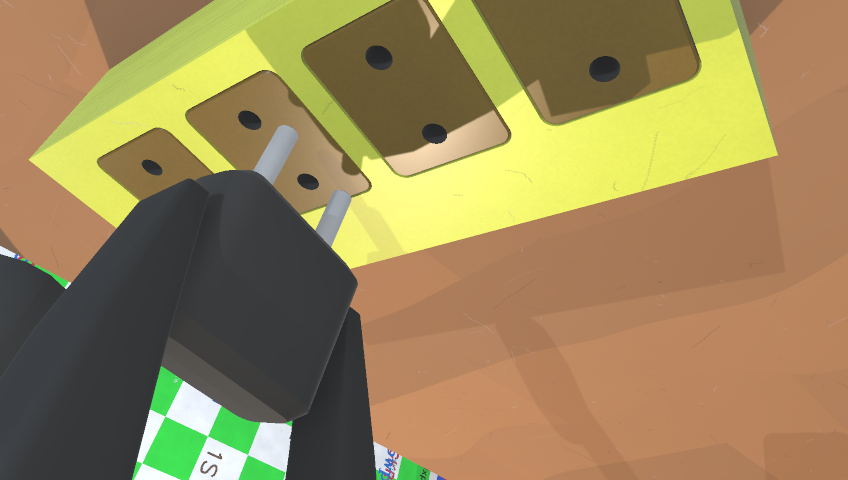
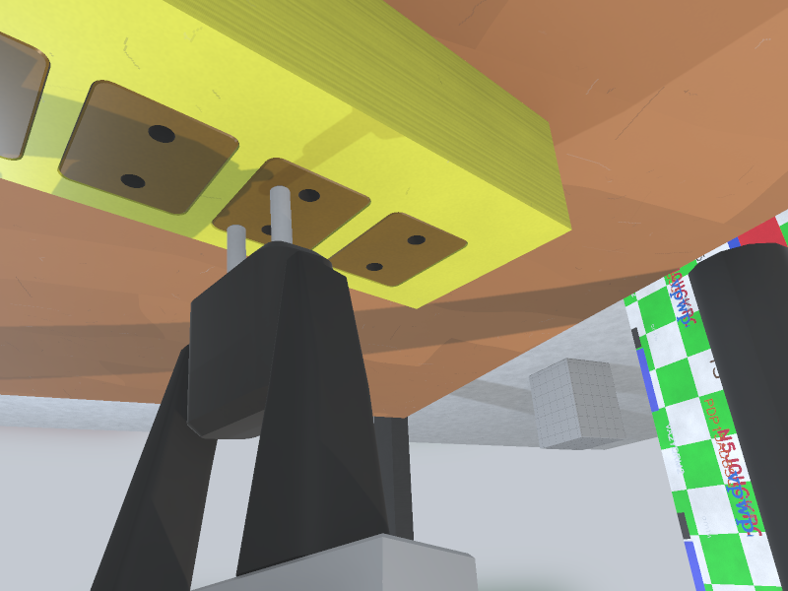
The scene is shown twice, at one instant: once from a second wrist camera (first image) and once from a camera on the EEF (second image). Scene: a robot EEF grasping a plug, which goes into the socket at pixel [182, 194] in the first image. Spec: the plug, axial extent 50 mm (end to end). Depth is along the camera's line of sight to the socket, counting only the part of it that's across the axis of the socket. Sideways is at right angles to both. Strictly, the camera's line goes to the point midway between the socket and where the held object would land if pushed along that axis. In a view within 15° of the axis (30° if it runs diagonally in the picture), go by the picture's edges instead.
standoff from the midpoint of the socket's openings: 4.9 mm
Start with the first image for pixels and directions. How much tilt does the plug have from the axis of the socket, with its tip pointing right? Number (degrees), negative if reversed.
1
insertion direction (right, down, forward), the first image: [0.20, -0.75, 0.63]
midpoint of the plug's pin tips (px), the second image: [257, 209]
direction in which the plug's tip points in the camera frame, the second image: [-0.12, -0.91, 0.40]
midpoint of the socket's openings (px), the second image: [394, 254]
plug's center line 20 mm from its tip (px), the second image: [258, 287]
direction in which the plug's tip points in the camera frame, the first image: [0.26, -0.78, 0.57]
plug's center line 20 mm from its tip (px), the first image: [279, 239]
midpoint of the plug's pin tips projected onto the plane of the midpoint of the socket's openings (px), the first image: [324, 149]
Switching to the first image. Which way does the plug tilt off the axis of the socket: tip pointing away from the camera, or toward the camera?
toward
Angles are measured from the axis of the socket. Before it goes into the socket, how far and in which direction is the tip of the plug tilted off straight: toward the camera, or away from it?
5° toward the camera
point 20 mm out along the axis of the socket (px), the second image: [397, 317]
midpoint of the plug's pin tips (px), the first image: [317, 164]
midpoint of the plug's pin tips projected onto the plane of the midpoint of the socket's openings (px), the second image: [258, 192]
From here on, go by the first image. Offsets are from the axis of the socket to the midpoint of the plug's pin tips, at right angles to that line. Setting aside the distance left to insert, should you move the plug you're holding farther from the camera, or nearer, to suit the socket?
Farther
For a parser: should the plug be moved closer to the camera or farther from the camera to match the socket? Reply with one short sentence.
It should be moved farther from the camera.
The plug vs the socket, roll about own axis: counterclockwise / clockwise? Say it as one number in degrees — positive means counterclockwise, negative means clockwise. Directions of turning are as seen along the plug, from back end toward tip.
-4
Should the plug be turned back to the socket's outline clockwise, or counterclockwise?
counterclockwise
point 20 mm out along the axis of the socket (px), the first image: [143, 256]
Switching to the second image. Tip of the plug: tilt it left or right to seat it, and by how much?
Right by 5°
